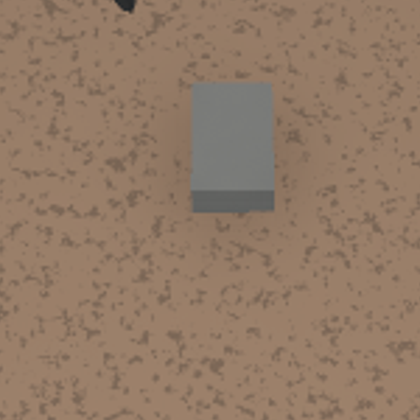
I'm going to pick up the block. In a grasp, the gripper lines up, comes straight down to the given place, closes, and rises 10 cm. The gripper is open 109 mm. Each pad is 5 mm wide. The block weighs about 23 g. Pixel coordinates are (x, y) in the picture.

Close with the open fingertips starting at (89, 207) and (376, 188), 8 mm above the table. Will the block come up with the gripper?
Yes
